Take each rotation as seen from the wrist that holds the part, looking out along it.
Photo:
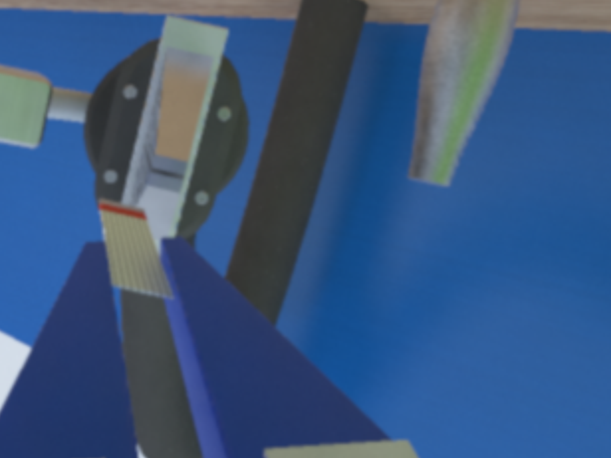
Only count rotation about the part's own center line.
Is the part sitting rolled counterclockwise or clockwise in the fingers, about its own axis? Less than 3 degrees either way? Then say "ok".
Clockwise
